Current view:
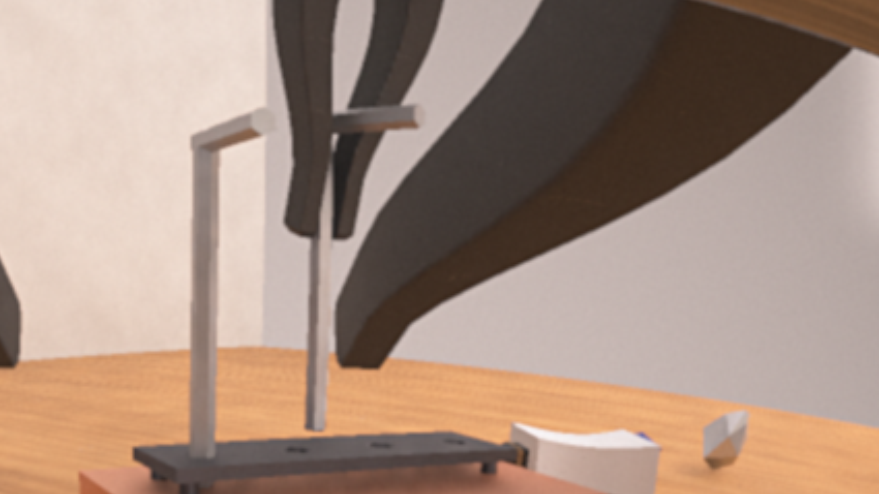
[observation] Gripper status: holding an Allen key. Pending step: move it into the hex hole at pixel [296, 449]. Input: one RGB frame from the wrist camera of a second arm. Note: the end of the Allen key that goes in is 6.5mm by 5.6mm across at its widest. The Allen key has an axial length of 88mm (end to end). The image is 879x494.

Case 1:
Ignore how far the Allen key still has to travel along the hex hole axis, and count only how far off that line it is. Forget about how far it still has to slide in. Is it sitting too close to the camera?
No
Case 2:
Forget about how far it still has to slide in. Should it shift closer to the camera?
Yes
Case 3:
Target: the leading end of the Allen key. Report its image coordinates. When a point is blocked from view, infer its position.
(314, 430)
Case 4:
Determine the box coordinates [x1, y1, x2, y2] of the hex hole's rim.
[282, 447, 309, 451]
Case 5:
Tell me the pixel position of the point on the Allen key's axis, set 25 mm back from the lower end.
(318, 339)
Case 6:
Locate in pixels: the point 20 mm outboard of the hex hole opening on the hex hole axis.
(298, 372)
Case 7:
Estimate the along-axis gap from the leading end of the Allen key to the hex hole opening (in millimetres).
2.8
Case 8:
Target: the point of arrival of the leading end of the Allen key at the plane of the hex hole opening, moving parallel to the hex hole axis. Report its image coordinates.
(314, 440)
